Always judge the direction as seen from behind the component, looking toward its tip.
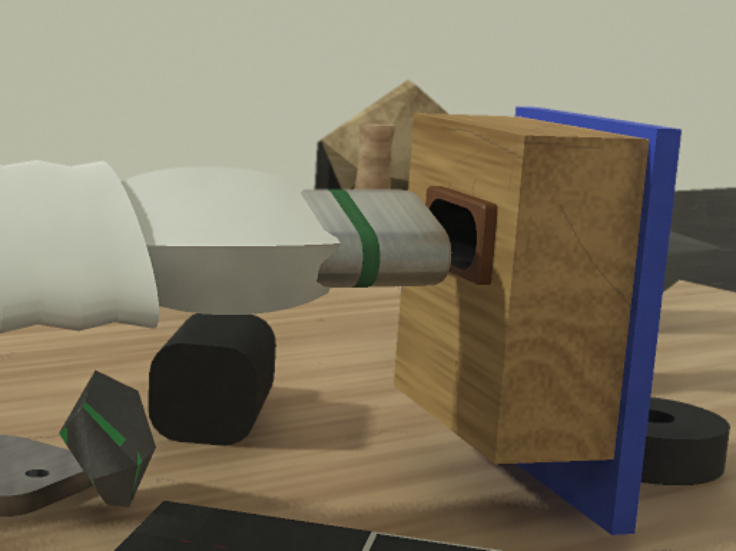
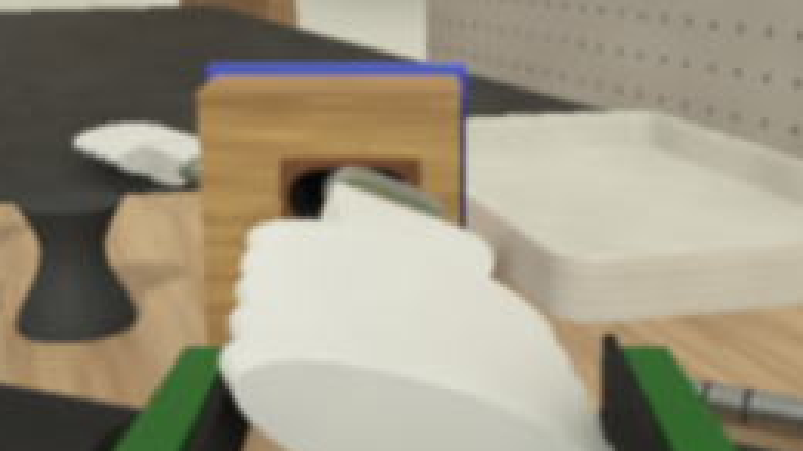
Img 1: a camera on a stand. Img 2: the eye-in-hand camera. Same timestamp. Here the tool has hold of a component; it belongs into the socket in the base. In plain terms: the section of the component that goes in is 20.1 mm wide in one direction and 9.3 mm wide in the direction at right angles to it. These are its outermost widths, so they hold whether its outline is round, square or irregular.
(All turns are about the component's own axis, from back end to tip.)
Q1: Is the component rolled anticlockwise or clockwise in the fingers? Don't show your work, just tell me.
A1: clockwise
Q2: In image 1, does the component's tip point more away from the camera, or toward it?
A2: away
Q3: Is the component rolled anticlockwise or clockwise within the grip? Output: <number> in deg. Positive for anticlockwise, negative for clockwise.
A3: -22
